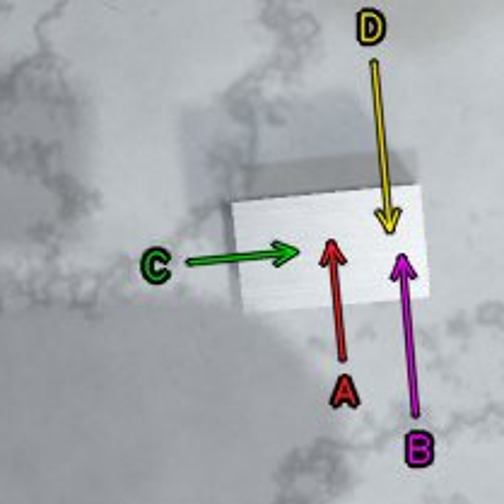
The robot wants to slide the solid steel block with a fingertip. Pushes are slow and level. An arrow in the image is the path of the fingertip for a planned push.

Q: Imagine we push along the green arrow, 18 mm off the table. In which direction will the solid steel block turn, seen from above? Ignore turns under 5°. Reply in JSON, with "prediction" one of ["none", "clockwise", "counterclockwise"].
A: {"prediction": "none"}
